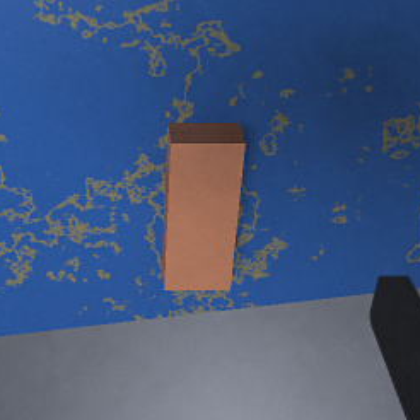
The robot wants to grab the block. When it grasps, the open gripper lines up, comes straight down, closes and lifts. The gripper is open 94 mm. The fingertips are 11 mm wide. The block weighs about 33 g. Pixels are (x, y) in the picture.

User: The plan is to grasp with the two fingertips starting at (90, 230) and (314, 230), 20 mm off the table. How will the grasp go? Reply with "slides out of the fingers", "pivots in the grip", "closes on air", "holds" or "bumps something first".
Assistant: closes on air
